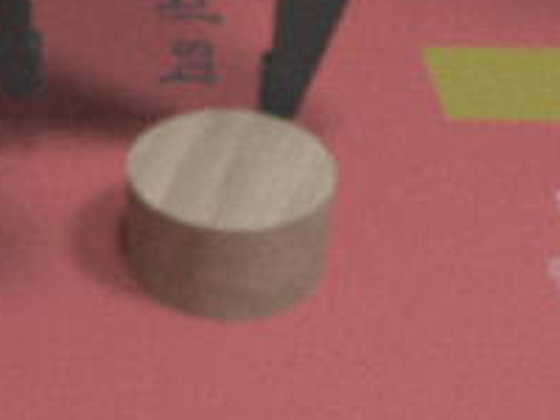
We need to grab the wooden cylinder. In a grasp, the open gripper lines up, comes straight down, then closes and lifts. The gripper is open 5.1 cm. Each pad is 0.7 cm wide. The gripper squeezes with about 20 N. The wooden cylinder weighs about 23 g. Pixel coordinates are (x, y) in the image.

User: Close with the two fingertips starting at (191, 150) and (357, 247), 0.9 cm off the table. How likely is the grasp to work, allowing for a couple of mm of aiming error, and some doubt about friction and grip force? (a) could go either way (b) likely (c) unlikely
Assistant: a
